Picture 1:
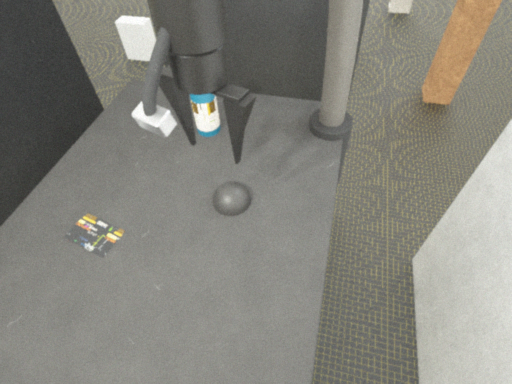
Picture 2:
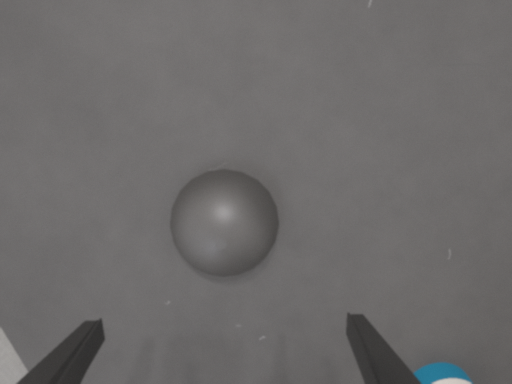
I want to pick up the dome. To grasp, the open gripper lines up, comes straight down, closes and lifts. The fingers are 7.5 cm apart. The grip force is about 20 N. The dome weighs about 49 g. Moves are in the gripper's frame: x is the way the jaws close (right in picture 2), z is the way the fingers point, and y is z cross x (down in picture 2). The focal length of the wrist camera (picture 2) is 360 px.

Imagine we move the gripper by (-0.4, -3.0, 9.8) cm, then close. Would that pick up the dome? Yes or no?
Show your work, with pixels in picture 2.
Open fingertips: (160, 166) and (297, 163)
Their height above the table: 2.1 cm
Way in: clear.
Between the pads: nothing. They close 1.1 cm to the side of it.
Answer: No
